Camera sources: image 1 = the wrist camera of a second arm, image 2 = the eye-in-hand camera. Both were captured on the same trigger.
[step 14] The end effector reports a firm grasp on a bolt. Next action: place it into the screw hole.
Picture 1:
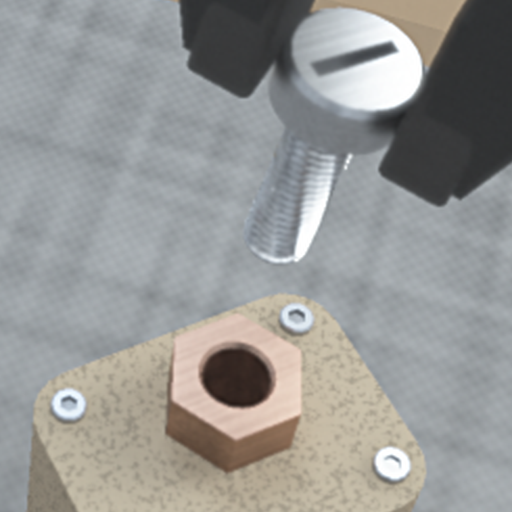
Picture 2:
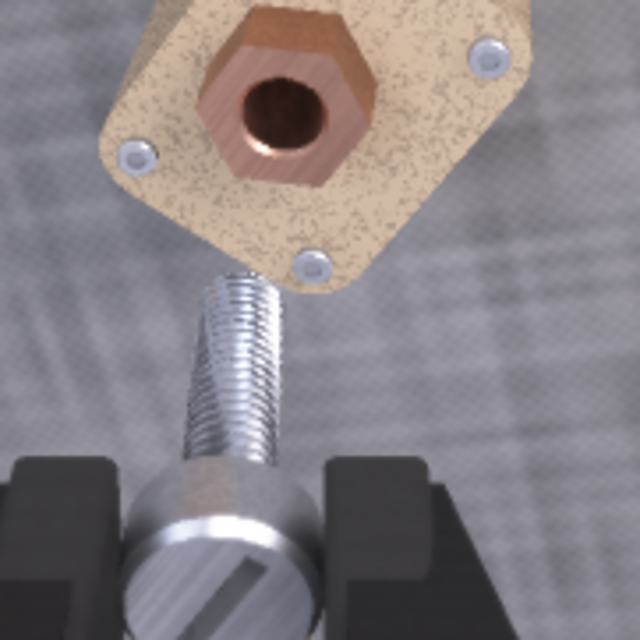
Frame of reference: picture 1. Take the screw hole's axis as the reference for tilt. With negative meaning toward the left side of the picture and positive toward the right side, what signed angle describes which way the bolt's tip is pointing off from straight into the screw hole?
-6°
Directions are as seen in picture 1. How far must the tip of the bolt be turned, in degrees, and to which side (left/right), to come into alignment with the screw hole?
6 degrees, right
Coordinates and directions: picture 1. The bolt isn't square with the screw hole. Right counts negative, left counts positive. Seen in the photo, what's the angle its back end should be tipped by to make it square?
6°
